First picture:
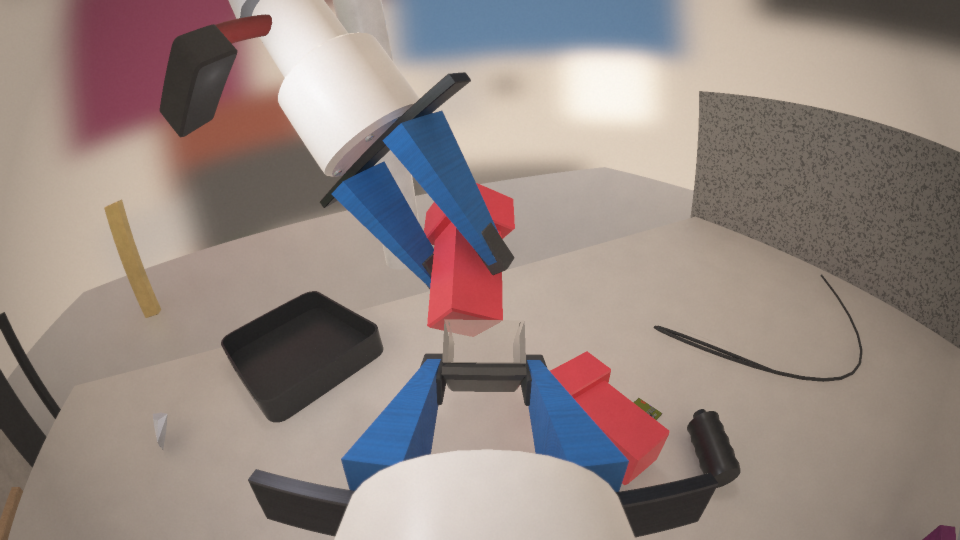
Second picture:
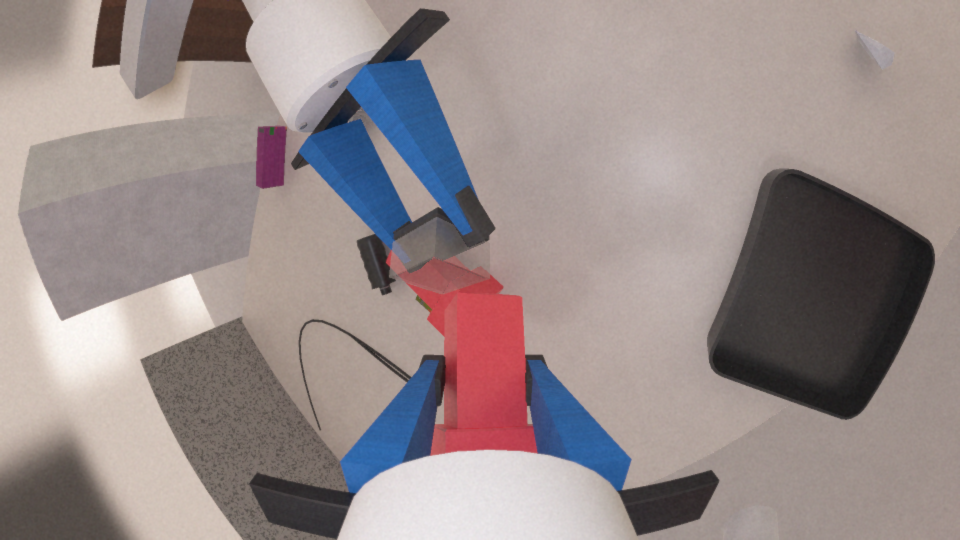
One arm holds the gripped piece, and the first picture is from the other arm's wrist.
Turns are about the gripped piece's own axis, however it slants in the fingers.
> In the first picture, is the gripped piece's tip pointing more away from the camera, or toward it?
Toward

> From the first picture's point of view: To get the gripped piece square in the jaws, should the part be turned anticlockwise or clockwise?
Clockwise

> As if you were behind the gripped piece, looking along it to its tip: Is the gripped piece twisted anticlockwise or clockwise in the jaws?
Clockwise

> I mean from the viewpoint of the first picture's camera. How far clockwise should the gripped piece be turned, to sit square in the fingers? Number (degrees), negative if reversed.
16

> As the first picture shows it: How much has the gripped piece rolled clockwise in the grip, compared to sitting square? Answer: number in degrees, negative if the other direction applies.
-16
